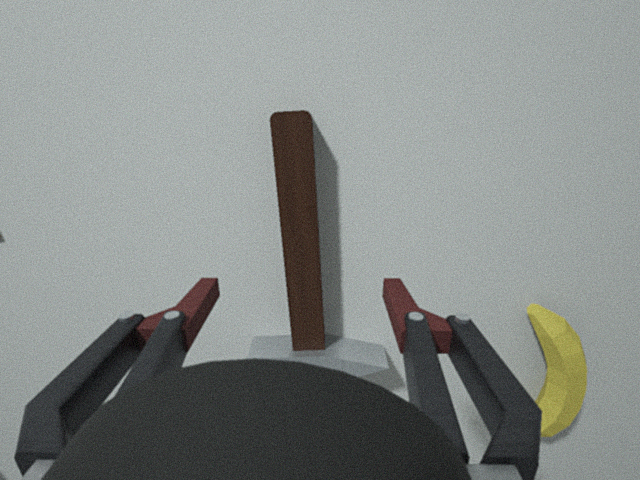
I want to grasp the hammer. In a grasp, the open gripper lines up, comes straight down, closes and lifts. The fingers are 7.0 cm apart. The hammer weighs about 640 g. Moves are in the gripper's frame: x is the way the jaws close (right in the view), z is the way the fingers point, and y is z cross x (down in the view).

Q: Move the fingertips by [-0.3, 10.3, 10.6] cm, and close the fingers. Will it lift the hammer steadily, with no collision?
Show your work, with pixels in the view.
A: Open fingertips: [266, 334] and [350, 334]
Their height above the table: 1.0 cm
Way in: clear.
The fingers overlap it by 1.1 cm from their tips.
Width at the pads: 2.6 cm
Once gripped, the pads press on it head-on.
Weight: about 640 g
Center of mass: [305, 348], 1.2 cm horizontally from the middle of where it's gripped
The pads can hold that.
Answer: Yes.

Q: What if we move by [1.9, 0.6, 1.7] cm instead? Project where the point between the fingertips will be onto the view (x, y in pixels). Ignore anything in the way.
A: [341, 280]

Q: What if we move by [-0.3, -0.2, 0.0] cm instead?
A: [292, 282]
